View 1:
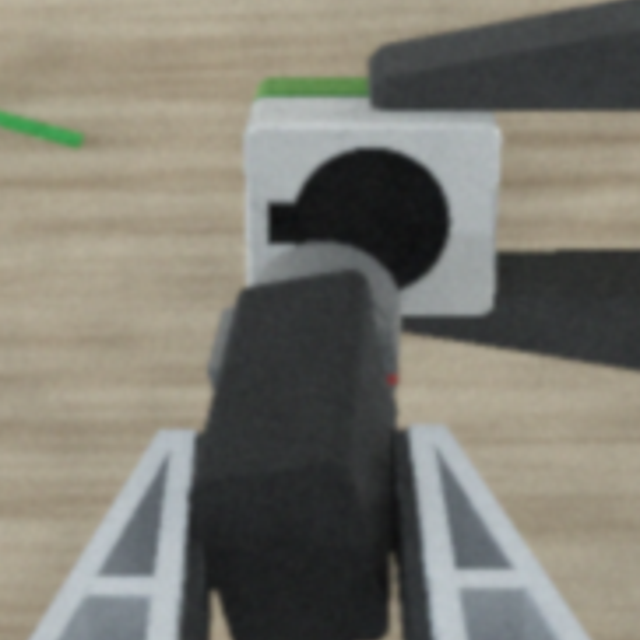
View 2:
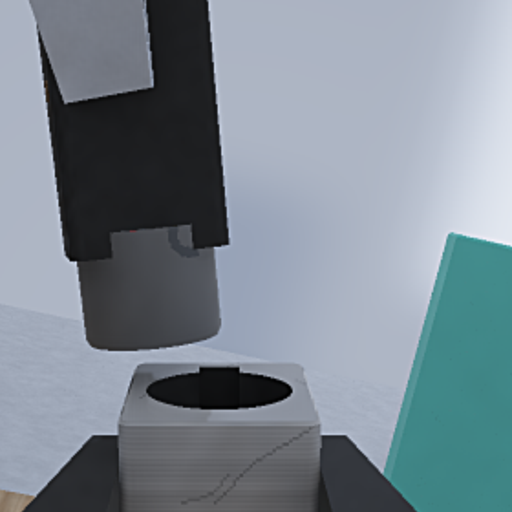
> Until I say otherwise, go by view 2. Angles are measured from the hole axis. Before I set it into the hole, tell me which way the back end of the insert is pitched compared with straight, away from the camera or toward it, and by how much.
Away from the camera by 2°
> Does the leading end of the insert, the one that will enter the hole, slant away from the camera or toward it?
toward
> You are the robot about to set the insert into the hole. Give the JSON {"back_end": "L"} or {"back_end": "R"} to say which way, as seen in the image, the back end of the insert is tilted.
{"back_end": "L"}
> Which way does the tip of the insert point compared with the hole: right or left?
Right
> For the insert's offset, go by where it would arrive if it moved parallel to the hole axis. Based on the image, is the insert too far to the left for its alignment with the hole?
Yes
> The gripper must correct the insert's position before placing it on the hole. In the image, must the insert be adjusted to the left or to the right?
To the right
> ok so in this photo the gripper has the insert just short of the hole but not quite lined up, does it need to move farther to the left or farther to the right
farther to the right
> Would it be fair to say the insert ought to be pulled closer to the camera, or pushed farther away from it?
pulled
